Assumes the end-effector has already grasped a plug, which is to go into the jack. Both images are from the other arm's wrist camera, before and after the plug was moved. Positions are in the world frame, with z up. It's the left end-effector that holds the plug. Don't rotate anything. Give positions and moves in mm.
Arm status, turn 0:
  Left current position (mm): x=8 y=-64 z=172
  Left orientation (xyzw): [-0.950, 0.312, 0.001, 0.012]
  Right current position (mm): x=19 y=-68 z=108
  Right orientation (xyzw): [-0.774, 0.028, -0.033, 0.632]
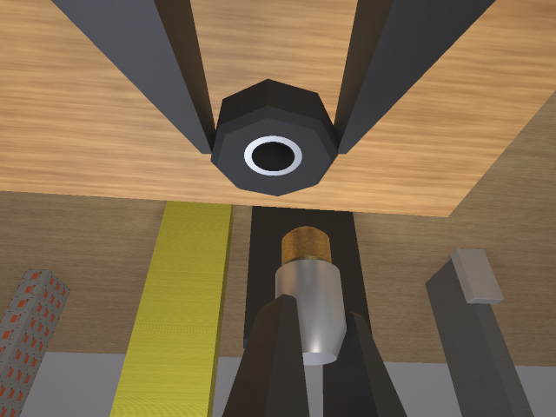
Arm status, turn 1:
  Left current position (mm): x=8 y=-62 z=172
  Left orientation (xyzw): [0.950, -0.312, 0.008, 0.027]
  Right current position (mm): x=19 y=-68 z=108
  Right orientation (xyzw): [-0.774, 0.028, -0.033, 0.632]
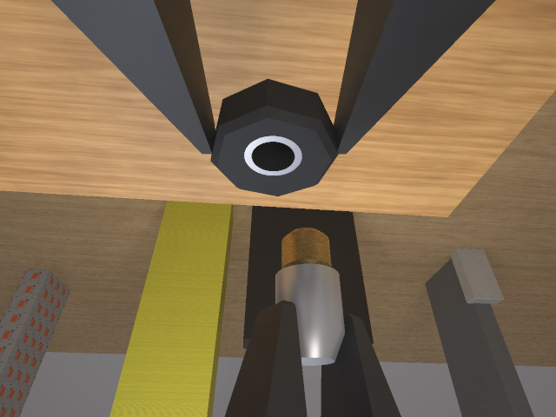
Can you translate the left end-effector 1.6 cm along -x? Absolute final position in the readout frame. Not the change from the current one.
x=-8 y=-62 z=172
